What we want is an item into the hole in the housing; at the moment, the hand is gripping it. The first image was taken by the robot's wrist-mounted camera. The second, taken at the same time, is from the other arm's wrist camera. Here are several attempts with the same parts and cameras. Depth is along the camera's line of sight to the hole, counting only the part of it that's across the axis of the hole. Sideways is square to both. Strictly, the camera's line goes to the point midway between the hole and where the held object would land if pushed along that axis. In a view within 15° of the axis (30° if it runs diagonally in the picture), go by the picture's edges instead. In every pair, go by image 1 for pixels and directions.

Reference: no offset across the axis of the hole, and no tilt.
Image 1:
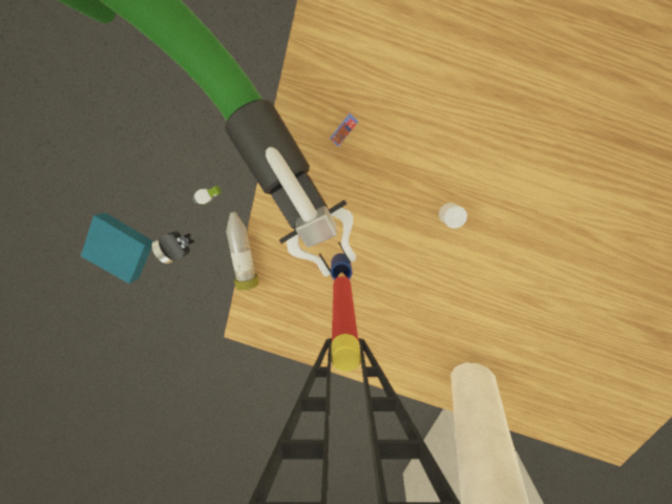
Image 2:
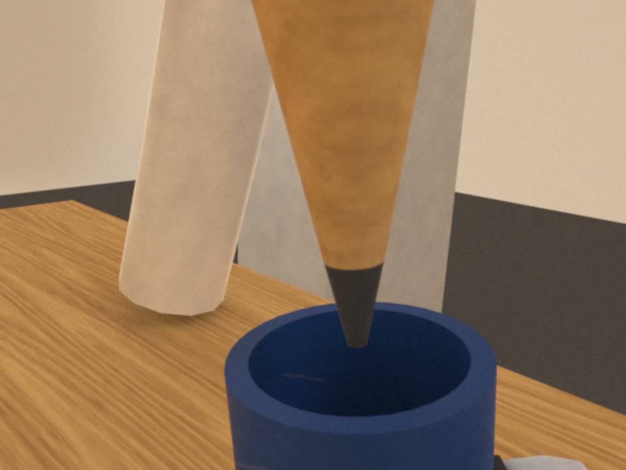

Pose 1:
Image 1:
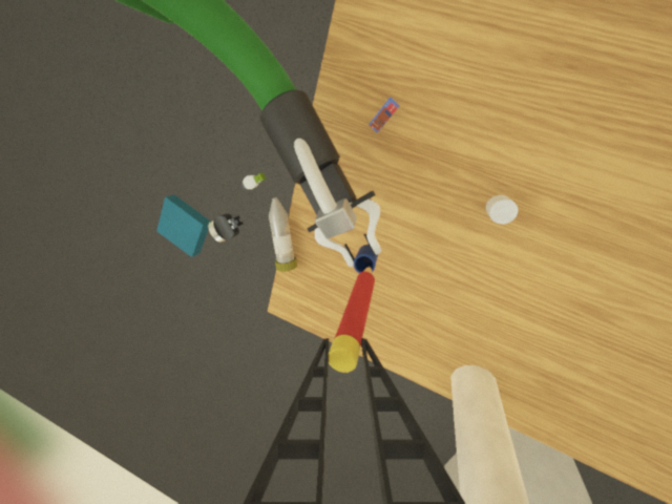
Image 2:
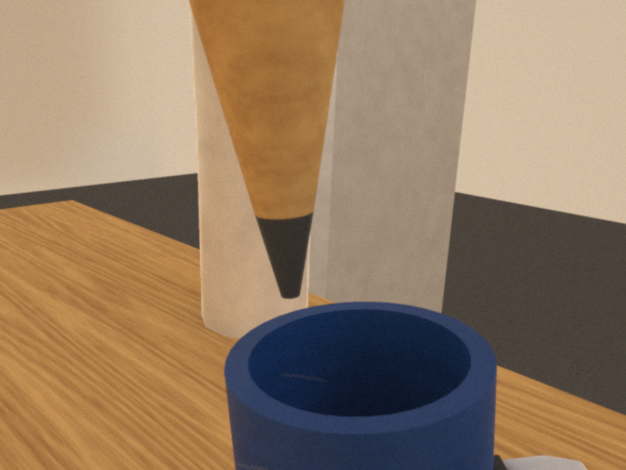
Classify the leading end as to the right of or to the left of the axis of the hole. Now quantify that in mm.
6.2 mm right

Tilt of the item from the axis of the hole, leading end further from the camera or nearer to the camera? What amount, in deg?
0 deg
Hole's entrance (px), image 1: [364, 264]
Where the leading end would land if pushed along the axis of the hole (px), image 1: [370, 265]
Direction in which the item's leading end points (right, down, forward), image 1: [0.22, -0.34, 0.91]
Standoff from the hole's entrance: 5.0 mm

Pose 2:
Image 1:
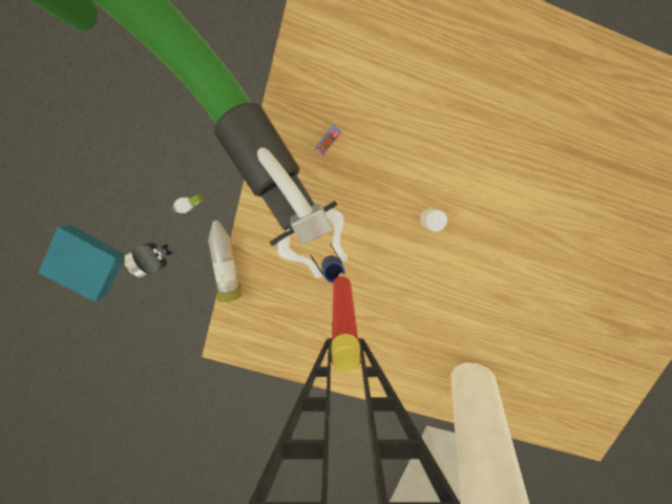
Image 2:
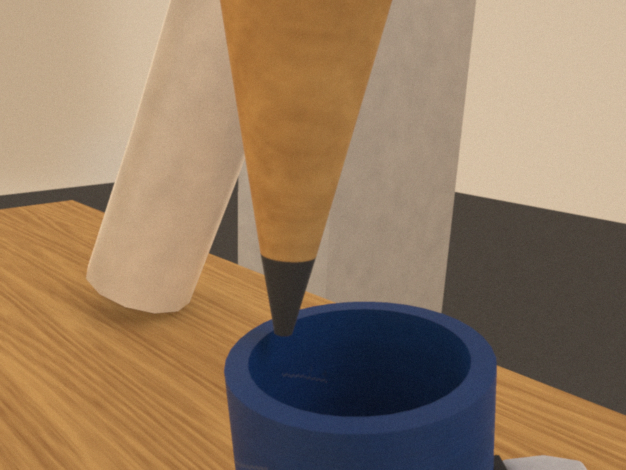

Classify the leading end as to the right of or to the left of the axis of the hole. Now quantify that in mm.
7.2 mm right

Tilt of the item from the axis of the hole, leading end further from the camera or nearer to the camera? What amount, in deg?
2 deg nearer
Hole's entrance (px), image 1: [334, 272]
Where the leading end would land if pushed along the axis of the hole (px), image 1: [341, 272]
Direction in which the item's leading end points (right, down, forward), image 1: [0.00, -0.28, 0.96]
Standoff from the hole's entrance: 0.6 mm

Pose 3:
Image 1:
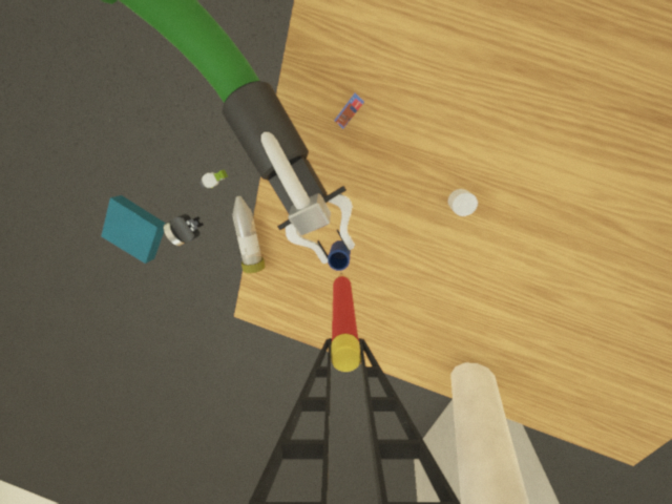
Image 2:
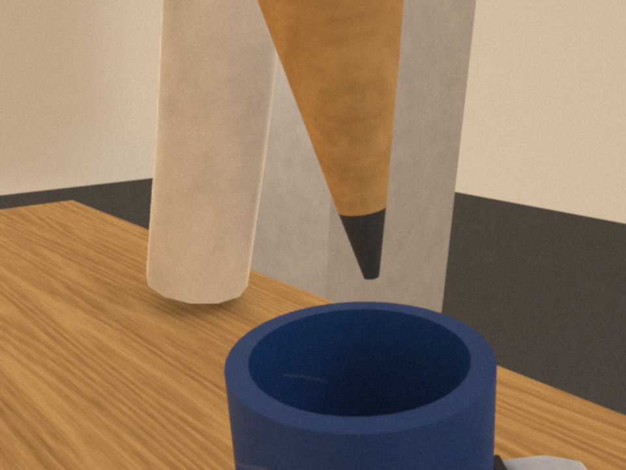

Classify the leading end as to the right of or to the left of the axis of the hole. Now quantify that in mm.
5.3 mm right

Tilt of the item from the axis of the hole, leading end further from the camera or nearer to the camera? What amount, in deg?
4 deg further
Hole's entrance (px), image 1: [338, 260]
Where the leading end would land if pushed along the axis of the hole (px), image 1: [341, 272]
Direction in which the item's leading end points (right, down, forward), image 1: [0.00, -0.28, 0.96]
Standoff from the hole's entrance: 2.4 mm

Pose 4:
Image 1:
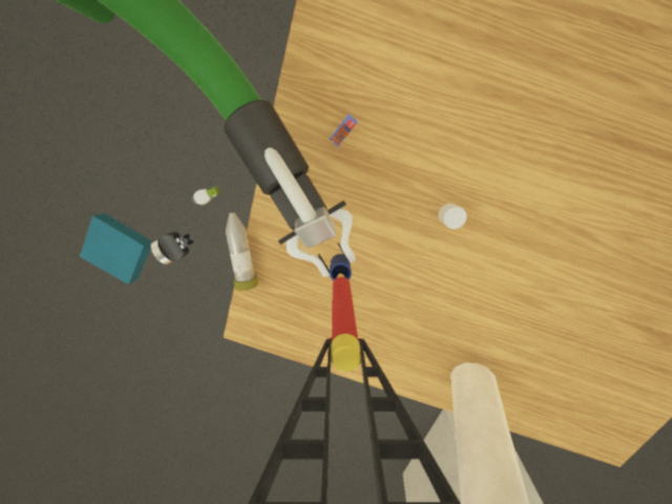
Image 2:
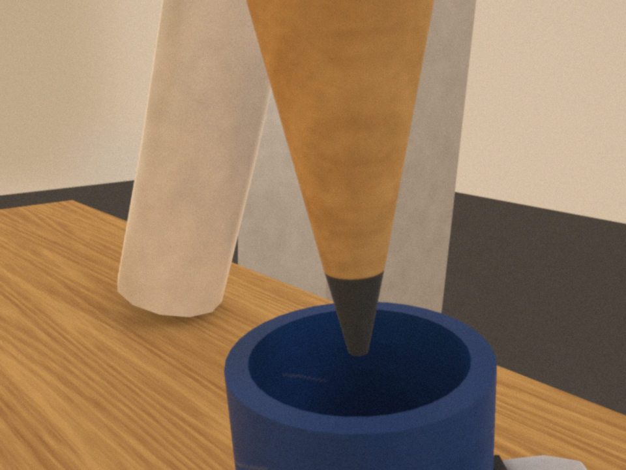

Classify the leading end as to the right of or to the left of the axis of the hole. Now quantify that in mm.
0.1 mm left

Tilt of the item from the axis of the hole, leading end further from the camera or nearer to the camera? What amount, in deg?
0 deg
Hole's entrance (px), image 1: [340, 273]
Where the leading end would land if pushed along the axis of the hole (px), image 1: [340, 273]
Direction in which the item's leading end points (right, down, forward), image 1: [-0.01, -0.28, 0.96]
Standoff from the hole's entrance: 0.2 mm

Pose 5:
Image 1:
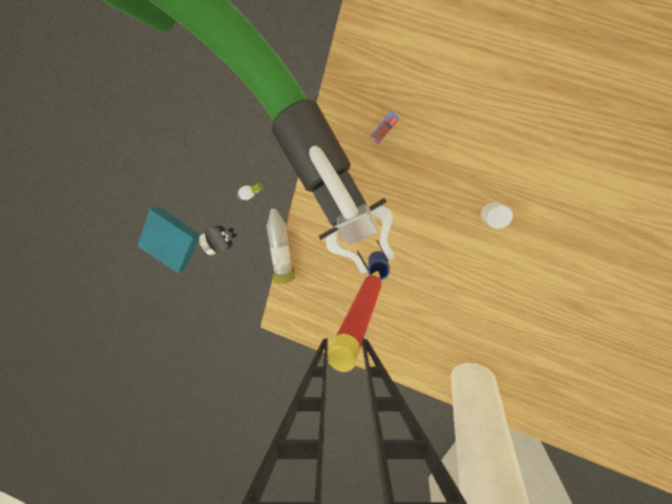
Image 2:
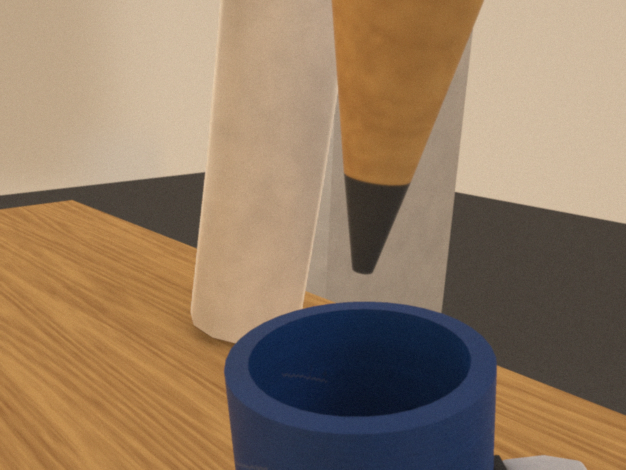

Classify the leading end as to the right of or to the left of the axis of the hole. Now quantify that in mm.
1.3 mm left
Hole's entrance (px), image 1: [378, 270]
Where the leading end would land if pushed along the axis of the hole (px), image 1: [377, 268]
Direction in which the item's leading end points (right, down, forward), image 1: [0.29, -0.30, 0.91]
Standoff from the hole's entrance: 8.9 mm
